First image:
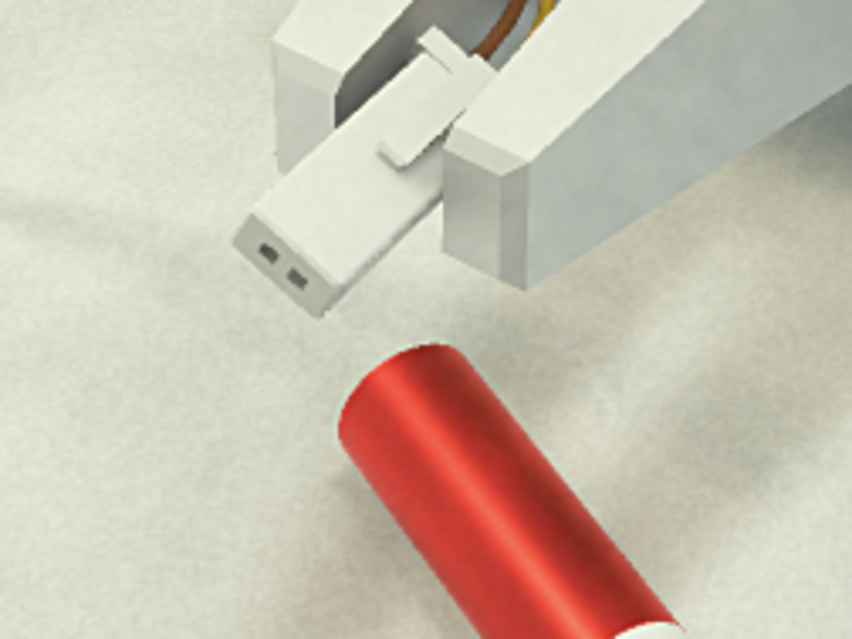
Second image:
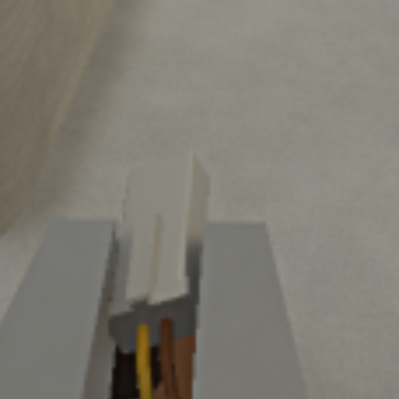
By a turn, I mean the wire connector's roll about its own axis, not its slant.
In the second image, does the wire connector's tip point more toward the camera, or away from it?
Away

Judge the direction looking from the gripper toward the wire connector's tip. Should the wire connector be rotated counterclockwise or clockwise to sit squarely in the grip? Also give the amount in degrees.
25.1° clockwise
